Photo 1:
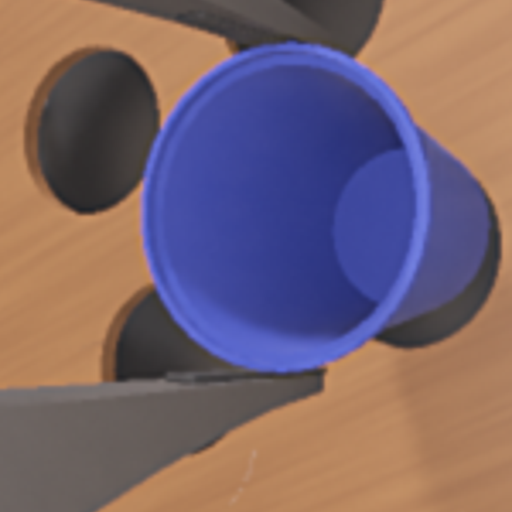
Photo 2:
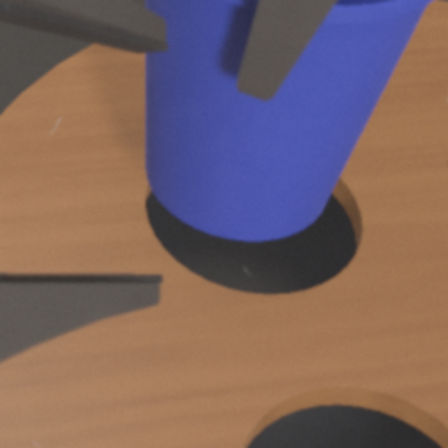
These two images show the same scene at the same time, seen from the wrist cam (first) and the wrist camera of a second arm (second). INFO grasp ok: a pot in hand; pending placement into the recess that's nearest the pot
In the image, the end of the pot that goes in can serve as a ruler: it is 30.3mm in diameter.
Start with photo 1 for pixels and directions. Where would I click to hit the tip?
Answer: (407, 228)
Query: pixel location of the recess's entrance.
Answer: (405, 249)
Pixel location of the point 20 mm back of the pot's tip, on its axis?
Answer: (360, 221)
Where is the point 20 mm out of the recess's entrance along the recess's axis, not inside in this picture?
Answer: (361, 239)
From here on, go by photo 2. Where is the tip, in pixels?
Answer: (237, 175)
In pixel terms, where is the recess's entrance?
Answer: (254, 210)
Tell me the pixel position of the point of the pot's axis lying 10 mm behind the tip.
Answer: (248, 128)
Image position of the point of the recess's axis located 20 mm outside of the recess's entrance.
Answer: (276, 123)
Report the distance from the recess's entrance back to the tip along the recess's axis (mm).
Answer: 9.8
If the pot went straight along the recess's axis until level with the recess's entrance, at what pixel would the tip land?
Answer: (227, 216)
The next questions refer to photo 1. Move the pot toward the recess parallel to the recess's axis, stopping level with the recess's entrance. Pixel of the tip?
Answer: (426, 234)
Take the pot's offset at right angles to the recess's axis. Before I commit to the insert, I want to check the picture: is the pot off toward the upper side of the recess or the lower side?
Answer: It's off toward the upper side in the picture.
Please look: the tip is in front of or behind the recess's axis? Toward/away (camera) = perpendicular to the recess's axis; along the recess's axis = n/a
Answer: in front
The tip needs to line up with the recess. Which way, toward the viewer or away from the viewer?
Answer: away
